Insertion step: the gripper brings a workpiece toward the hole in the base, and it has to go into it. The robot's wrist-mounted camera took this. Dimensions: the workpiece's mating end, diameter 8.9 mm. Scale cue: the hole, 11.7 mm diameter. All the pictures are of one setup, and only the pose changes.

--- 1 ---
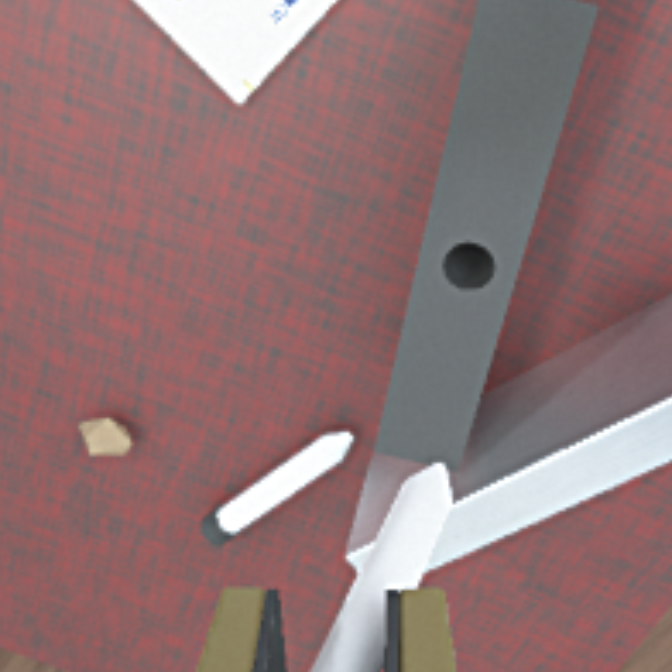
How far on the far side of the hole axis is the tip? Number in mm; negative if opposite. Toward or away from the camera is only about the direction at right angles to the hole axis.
+9

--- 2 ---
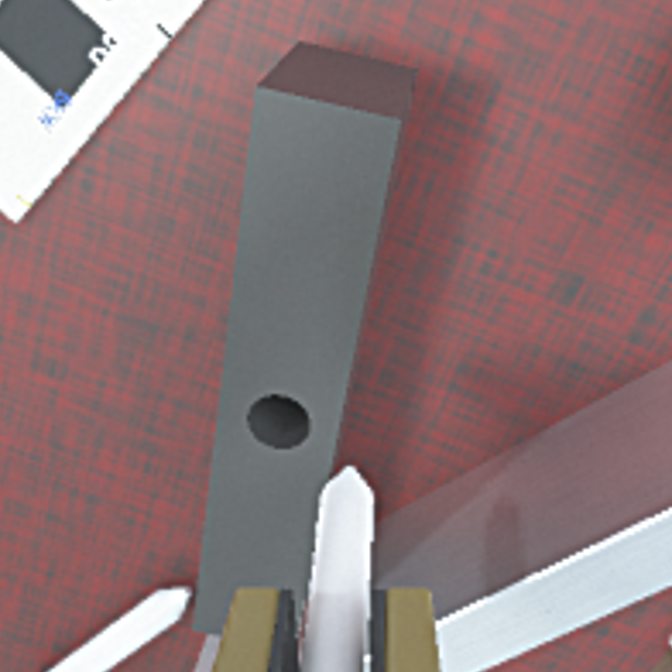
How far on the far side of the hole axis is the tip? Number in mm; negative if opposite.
+1

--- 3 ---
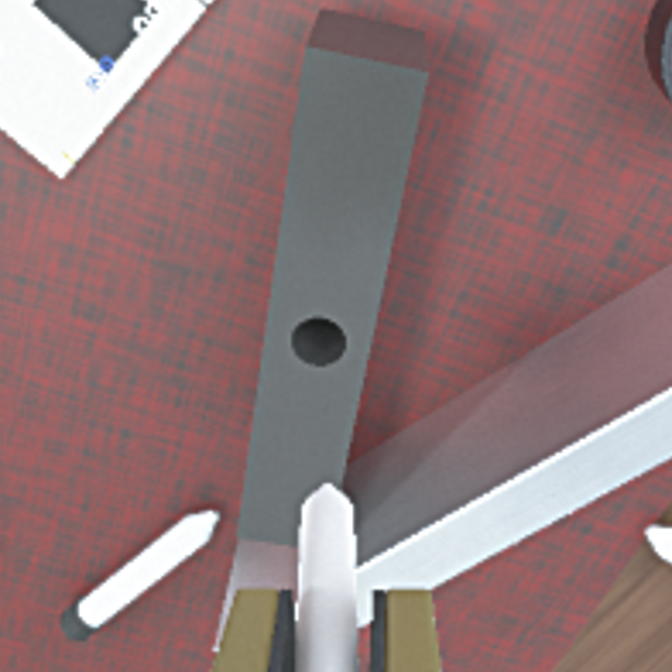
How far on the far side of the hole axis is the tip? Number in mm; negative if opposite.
+8

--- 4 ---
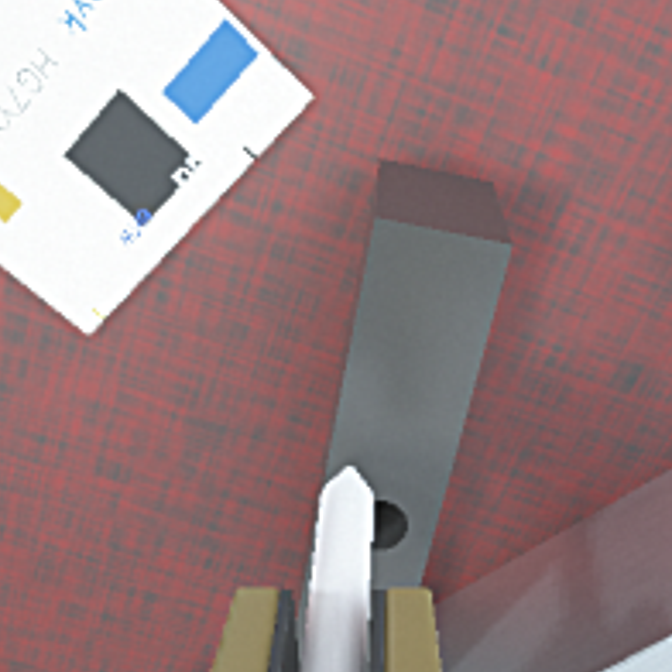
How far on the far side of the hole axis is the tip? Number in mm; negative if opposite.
-13

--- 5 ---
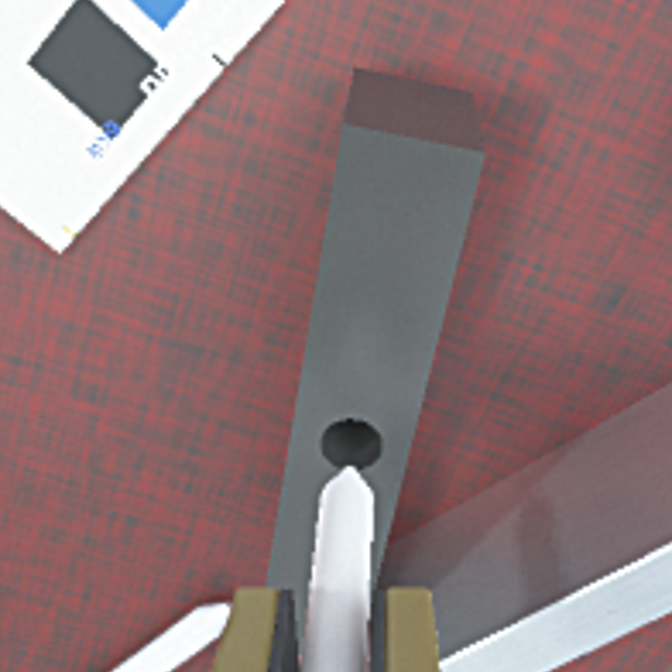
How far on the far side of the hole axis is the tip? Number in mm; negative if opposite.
0

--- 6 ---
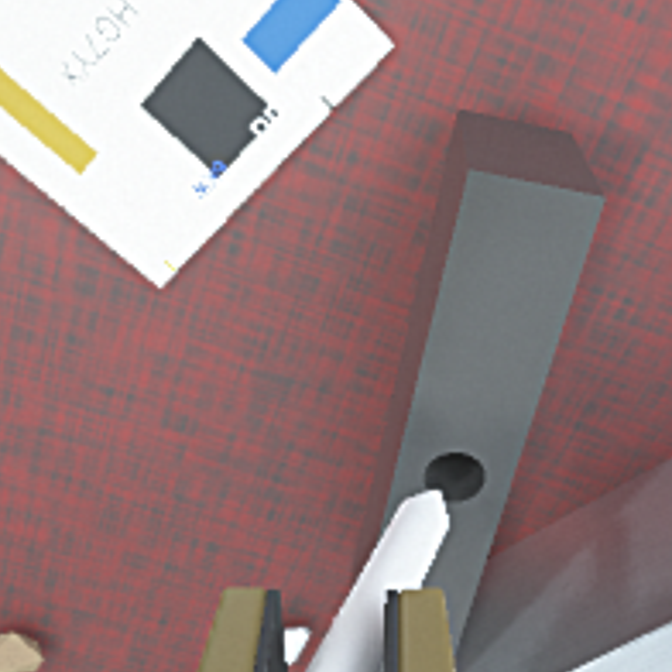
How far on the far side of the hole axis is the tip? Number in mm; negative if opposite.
-3
